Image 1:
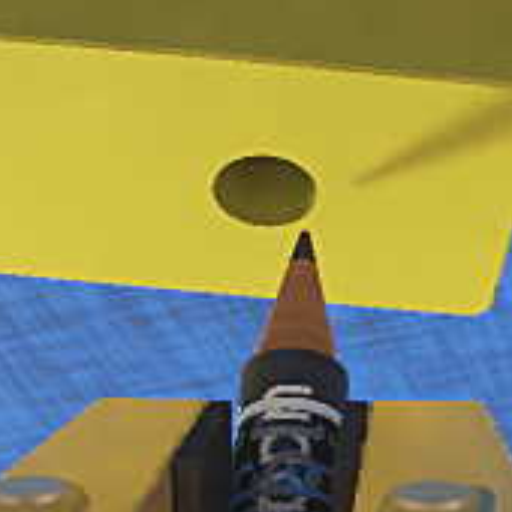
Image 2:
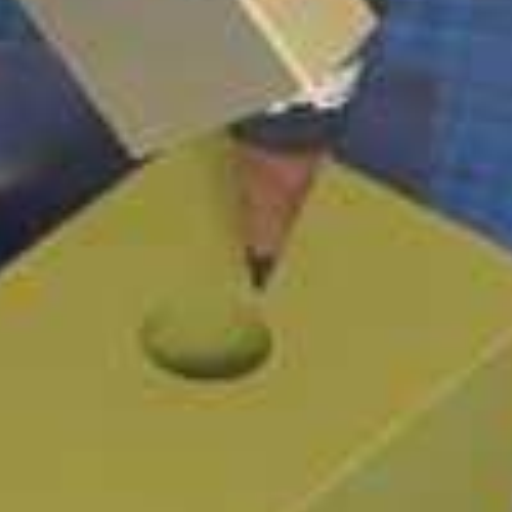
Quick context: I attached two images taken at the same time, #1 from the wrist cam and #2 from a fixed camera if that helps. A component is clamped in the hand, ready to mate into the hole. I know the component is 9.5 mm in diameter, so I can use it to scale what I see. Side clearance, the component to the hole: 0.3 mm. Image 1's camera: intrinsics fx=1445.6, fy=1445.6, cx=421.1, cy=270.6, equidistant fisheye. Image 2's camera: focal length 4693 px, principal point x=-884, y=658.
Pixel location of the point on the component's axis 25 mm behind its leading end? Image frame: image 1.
x=289, y=459
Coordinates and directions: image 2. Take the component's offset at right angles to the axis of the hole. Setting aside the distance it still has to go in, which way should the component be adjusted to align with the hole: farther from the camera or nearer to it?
Nearer
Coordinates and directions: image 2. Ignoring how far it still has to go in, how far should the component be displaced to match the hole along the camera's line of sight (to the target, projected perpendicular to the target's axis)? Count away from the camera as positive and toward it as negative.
-3 mm
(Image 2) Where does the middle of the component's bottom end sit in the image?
x=258, y=286
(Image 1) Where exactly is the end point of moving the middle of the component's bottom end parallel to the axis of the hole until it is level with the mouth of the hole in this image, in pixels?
x=307, y=205
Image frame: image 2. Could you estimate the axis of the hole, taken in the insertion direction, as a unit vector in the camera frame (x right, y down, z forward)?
[0.06, 0.71, 0.70]
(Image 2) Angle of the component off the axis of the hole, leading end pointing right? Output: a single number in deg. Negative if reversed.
0
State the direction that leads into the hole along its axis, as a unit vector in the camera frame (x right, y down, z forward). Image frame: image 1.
[0.00, -0.77, 0.63]
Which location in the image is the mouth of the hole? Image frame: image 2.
x=205, y=339
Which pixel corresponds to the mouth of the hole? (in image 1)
x=265, y=192
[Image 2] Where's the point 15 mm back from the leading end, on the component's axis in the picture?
x=281, y=133
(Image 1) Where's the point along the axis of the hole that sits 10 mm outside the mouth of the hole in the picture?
x=257, y=273
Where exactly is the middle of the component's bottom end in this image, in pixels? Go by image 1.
x=305, y=233
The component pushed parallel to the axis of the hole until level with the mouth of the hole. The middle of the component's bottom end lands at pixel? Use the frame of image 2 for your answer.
x=253, y=321
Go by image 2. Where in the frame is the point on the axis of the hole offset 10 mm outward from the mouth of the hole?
x=219, y=239
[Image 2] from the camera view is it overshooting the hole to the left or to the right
to the right
